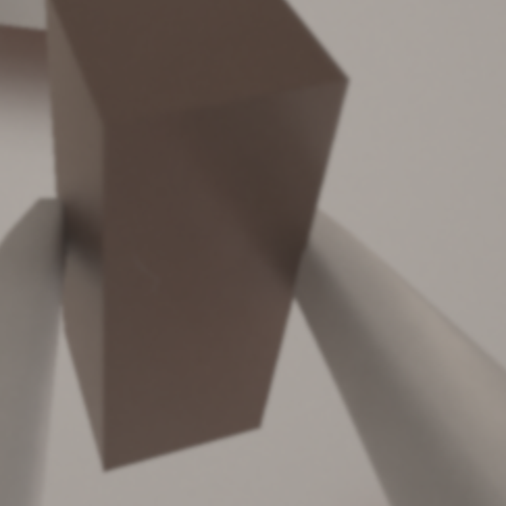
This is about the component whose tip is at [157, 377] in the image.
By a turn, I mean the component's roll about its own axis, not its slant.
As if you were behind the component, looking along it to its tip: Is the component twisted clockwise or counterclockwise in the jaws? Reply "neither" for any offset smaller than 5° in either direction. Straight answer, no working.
counterclockwise
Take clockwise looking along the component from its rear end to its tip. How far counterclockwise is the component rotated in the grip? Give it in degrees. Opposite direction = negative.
16
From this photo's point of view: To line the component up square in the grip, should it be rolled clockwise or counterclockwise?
clockwise
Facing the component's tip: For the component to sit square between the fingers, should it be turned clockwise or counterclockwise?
counterclockwise
